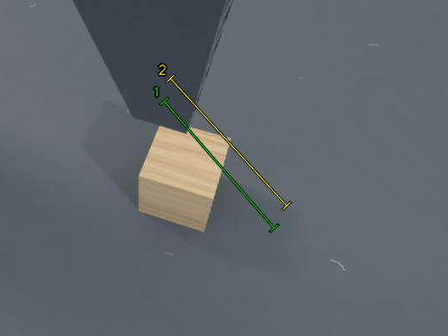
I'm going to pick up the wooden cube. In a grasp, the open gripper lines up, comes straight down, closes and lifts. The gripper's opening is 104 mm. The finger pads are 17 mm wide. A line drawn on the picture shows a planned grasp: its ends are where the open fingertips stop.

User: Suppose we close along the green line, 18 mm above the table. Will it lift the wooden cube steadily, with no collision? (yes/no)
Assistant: no
